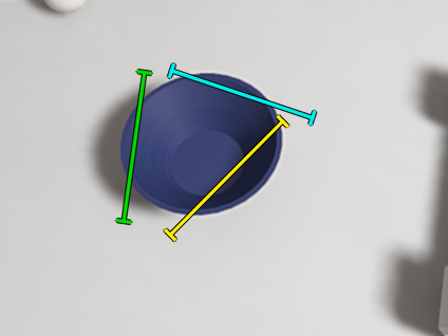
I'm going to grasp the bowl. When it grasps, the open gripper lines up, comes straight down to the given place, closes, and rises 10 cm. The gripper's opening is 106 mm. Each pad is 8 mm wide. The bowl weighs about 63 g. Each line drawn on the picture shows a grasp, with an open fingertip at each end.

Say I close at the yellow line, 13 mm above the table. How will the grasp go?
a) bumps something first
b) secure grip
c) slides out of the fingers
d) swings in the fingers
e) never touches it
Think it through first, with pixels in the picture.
Open fingertips: (170, 234) and (282, 121)
Way in: clear.
The fingers overlap it by 23 mm from their tips.
Width at the pads: 93 mm
Once gripped, the pads press on it about 20° from head-on.
Weight: about 63 g
Center of mass: (205, 154), 21 mm horizontally from the middle of where it's gripped
The pads can hold that.
Answer: b
